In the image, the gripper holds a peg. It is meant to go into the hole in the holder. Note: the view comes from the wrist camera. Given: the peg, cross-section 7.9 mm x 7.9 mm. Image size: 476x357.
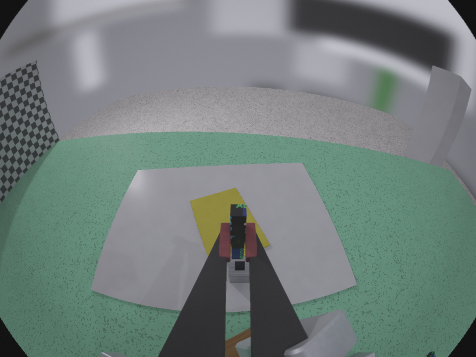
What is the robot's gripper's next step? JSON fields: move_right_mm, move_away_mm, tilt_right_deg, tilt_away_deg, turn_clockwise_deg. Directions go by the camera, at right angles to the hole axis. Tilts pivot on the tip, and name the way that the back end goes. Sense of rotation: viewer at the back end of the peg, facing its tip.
{"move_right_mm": 1.9, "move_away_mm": 0.6, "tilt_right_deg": -1, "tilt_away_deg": -4, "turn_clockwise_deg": 0}
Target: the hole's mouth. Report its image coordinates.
(239, 265)
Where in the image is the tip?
(237, 254)
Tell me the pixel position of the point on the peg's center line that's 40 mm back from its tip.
(238, 217)
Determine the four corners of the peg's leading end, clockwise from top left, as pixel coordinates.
(231, 249), (243, 249), (243, 259), (231, 259)
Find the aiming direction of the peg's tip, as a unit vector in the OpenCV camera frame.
[-0.01, 0.80, 0.60]
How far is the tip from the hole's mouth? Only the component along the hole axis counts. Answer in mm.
Hard to tell at this size: roughly 17 to 33 mm. A closer look would settle it.
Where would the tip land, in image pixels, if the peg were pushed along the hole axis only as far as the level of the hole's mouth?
(237, 266)
